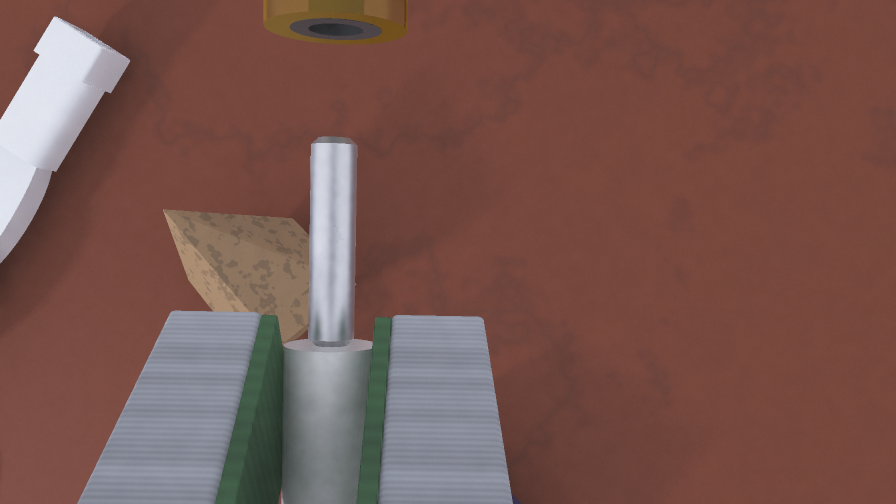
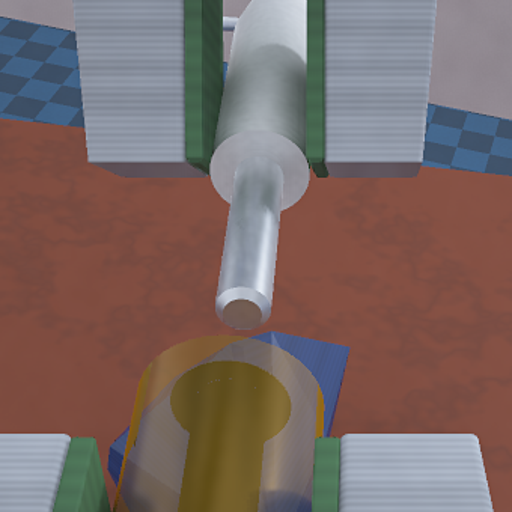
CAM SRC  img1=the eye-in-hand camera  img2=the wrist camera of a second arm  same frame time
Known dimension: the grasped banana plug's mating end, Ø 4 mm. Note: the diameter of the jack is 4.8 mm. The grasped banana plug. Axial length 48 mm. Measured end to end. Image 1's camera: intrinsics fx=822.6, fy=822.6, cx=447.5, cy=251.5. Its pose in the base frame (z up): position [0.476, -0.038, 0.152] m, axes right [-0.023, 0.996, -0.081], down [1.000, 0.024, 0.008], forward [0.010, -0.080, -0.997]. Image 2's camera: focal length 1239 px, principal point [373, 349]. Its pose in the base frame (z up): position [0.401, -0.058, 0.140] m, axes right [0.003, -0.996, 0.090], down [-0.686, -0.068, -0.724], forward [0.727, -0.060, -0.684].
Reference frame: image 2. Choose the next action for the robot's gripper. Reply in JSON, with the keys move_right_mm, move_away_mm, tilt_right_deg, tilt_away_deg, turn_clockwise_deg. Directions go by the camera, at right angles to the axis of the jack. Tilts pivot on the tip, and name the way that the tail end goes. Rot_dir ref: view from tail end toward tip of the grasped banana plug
{"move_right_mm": 0.0, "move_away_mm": 0.0, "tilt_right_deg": 0, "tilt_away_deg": 0, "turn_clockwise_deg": 0}
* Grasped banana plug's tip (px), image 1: [334, 138]
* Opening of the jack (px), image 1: [336, 29]
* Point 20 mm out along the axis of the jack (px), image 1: [332, 261]
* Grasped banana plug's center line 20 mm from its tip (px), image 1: [330, 367]
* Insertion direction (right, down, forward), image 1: [0.02, -1.00, -0.04]
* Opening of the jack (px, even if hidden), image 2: [230, 405]
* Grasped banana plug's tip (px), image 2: [242, 314]
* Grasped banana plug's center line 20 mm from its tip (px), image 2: [261, 159]
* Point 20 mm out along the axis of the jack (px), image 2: [253, 225]
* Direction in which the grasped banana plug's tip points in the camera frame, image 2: [0.00, 0.66, -0.75]
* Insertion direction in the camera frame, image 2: [0.00, 0.67, -0.75]
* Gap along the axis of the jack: 9.3 mm
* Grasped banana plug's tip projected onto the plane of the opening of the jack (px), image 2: [231, 405]
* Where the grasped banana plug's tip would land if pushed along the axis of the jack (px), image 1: [336, 29]
